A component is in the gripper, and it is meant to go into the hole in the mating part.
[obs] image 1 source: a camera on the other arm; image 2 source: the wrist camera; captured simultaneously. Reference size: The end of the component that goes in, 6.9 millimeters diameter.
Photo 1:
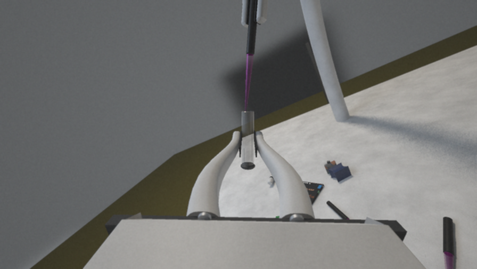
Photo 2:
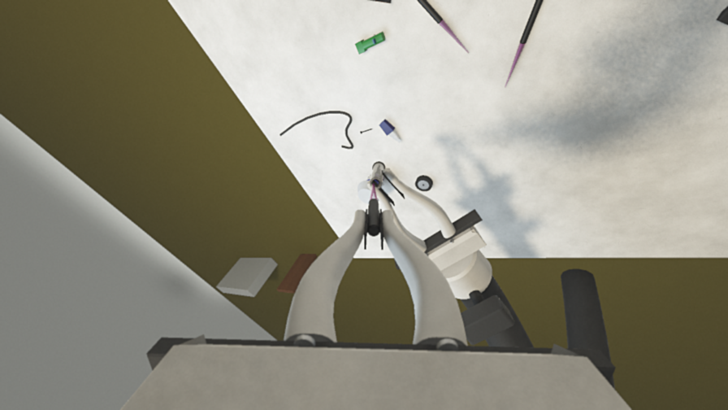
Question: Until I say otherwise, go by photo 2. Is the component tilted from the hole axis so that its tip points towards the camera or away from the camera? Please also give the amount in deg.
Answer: 3 deg away

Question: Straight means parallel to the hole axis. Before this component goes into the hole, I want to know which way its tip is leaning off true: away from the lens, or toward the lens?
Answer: Away from the lens

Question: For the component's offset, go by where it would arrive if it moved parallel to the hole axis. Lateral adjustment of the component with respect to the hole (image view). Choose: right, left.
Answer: Right

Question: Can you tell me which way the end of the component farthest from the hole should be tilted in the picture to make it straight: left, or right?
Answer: Left

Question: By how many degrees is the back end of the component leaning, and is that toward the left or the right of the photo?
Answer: 3°, toward the right.
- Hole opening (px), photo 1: (247, 111)
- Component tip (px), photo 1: (245, 111)
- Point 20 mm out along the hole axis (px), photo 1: (247, 90)
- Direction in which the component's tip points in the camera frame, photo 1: [-0.07, 0.98, 0.17]
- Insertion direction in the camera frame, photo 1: [0.01, 0.99, 0.16]
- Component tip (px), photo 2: (373, 183)
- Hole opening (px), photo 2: (375, 183)
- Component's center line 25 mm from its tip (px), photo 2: (373, 192)
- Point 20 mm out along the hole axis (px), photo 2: (374, 190)
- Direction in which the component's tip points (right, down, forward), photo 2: [0.03, -0.34, 0.94]
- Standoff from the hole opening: 0.2 mm
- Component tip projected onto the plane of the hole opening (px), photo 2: (373, 183)
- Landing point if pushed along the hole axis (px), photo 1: (245, 111)
